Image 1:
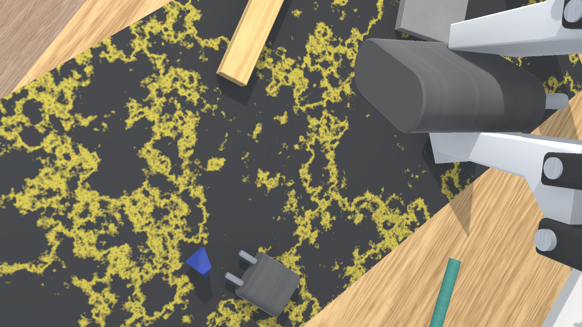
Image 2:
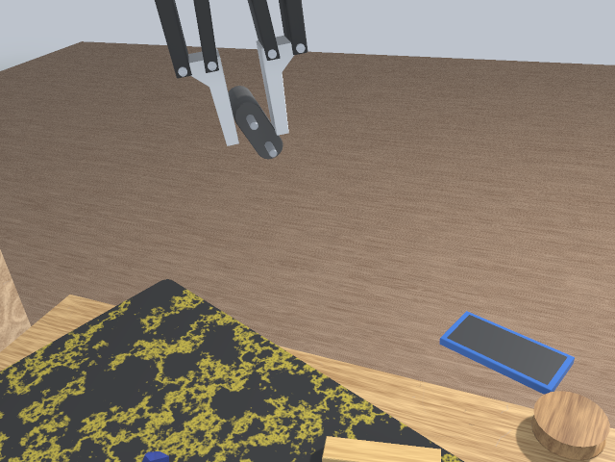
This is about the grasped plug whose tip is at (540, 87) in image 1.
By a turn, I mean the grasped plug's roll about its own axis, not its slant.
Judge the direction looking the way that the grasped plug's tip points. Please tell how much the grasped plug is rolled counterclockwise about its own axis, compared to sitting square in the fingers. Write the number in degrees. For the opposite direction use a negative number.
-22.4

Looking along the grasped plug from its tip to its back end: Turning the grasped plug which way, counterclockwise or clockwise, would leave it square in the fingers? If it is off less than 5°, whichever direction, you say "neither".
clockwise

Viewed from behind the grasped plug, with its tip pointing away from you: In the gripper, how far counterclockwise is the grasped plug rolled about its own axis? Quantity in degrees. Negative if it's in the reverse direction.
-22.4
